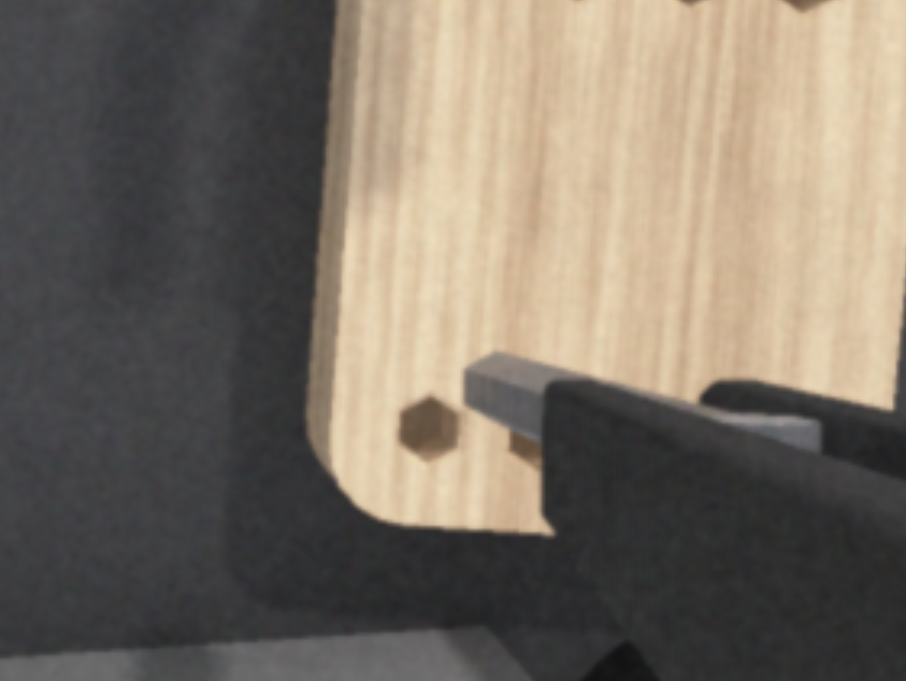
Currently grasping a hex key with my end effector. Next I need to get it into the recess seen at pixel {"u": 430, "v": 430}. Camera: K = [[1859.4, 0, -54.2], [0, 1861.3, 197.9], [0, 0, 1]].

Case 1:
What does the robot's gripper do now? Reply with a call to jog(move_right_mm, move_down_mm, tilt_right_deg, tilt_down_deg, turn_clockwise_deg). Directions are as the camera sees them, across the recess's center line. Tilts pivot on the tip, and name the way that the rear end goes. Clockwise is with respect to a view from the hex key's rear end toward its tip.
jog(0.1, 11.6, 2, 5, 3)
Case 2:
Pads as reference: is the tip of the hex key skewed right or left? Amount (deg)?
Right, 4°
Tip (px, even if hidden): x=494, y=386
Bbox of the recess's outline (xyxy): [399, 398, 461, 463]
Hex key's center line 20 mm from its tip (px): x=538, y=401
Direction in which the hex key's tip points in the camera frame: [0.06, 0.02, 1.00]
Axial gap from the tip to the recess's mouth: 31.7 mm
